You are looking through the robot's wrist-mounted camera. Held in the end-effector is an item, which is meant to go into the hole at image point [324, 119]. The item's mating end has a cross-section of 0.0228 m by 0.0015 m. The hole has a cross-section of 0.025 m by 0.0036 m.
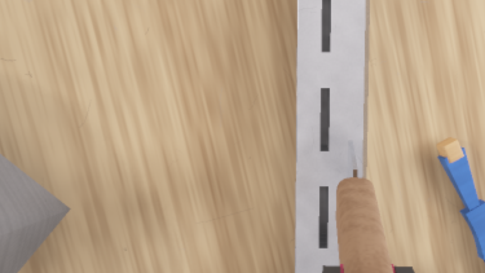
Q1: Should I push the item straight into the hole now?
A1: No. Swing the item's back end 14° up in the image, pivoting on its tip. Shift the item 9 mm left and 15 mm up in the image. Then guide it straight in.
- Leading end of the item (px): (348,160)
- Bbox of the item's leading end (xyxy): [346, 141, 349, 178]
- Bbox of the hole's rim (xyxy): [319, 88, 330, 151]
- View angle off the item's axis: 24°

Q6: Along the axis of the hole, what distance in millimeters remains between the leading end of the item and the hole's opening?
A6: Can't tell exactly when looking along the axis: probably 1 to 26 mm. A look from the side would settle it.
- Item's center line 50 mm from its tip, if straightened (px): (359,188)
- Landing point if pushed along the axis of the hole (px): (347,157)
